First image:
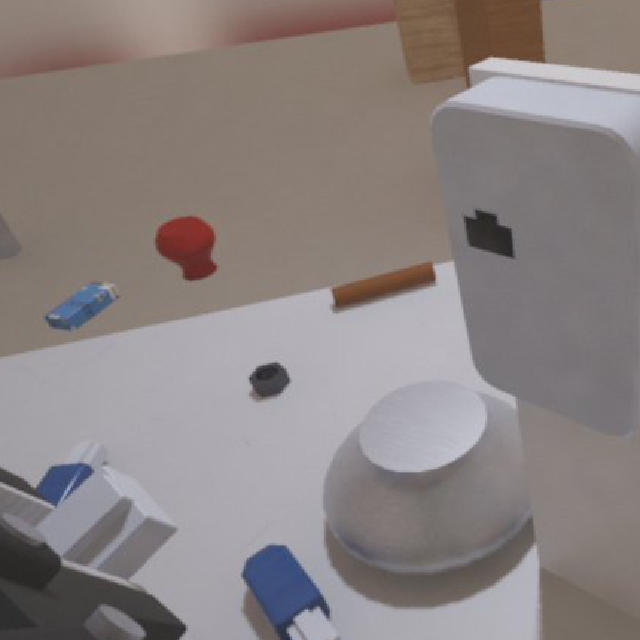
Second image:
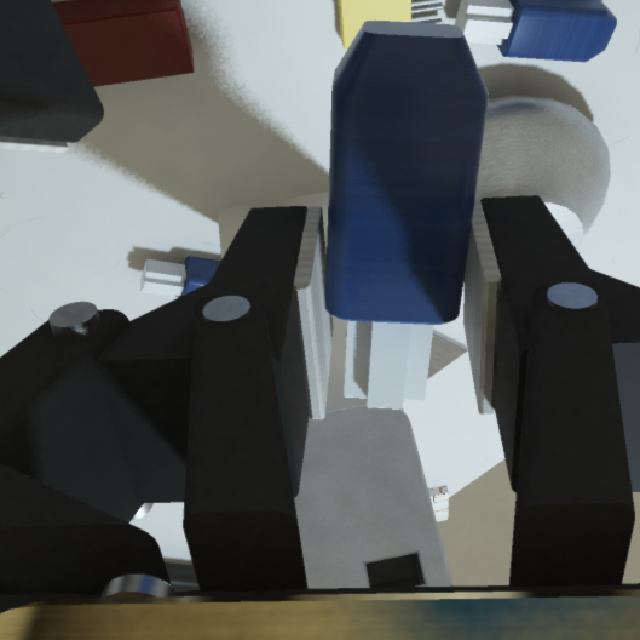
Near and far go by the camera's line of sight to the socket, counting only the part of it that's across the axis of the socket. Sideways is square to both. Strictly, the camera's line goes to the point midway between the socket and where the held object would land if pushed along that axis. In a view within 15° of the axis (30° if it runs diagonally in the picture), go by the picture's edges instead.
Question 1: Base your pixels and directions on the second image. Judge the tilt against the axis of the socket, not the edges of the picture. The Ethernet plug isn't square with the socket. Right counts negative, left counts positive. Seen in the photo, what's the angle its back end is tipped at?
-7°
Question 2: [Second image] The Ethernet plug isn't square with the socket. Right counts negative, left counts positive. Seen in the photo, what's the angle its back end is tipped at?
-7°
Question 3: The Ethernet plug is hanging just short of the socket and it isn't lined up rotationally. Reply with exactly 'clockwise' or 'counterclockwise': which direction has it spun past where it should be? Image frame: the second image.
clockwise
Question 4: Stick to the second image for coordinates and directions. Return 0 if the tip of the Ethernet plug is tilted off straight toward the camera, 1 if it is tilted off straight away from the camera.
0
